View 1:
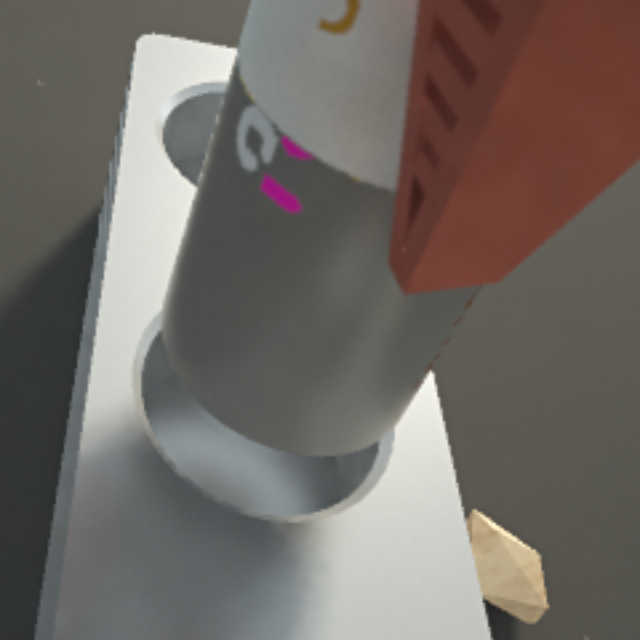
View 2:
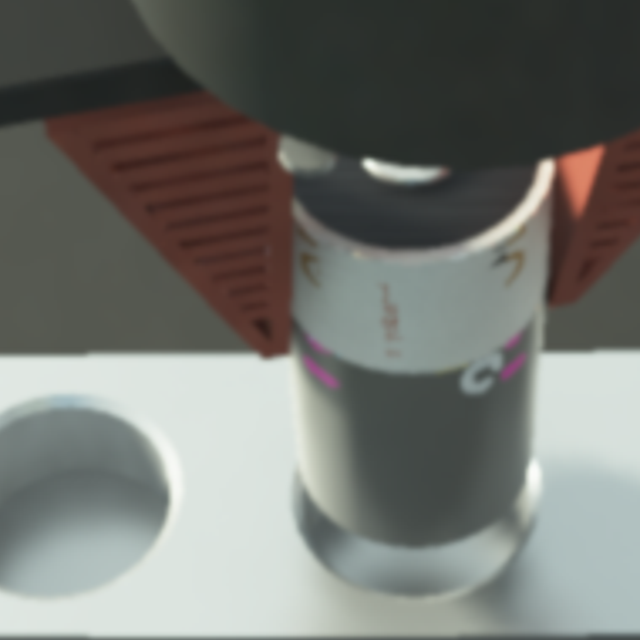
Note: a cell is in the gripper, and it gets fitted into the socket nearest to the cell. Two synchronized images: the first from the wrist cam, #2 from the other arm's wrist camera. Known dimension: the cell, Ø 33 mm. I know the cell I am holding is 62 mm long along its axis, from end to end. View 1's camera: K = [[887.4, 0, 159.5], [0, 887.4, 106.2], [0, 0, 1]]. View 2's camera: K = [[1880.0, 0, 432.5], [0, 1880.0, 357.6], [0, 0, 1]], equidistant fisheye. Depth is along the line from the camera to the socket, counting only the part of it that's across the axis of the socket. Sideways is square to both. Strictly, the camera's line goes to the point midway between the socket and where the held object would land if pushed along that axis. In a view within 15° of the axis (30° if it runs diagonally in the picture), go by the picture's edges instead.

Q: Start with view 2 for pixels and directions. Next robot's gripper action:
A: It's lined up and straight, so guide it straight in.
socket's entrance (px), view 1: [264, 389]
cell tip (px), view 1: [286, 338]
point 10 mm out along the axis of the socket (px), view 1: [284, 344]
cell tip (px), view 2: [416, 449]
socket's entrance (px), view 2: [416, 492]
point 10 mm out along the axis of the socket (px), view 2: [415, 454]
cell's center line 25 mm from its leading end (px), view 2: [414, 341]
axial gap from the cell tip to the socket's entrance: 11.3 mm
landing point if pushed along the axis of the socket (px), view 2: [416, 493]
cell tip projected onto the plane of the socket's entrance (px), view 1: [263, 389]
